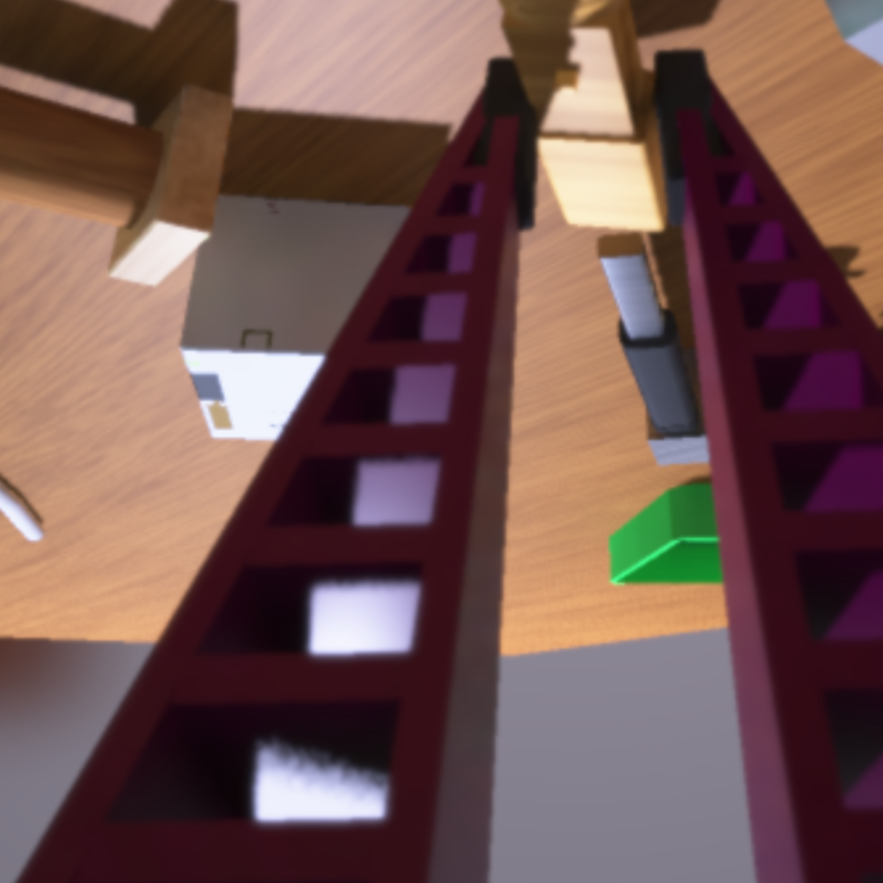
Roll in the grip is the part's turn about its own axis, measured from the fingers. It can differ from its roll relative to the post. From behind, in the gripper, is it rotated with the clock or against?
with
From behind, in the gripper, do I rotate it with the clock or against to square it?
against
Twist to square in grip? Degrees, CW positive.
-10.5°
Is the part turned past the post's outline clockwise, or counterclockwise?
clockwise
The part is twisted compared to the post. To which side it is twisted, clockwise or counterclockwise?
Clockwise
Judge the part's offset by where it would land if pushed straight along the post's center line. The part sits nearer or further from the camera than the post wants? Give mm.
Nearer, 2 mm.
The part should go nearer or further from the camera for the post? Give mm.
Further, 2 mm.
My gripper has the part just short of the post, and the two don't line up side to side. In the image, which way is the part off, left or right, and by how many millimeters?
Right, 2 mm
